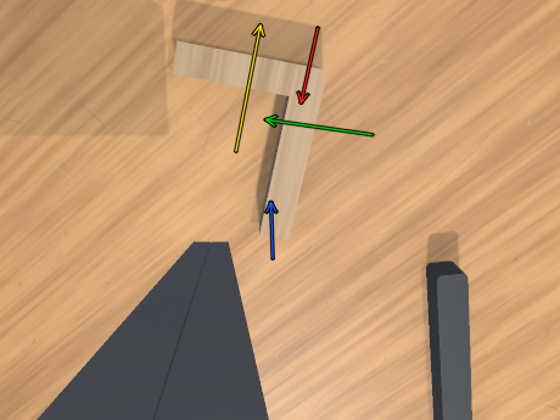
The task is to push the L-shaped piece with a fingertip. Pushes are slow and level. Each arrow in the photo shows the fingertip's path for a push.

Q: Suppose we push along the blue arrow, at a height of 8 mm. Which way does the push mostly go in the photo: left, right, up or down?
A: up

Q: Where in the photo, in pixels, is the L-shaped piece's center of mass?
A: (269, 120)

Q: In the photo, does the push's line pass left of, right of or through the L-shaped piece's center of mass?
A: Through it

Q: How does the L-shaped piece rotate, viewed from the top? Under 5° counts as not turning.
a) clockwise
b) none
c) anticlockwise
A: b
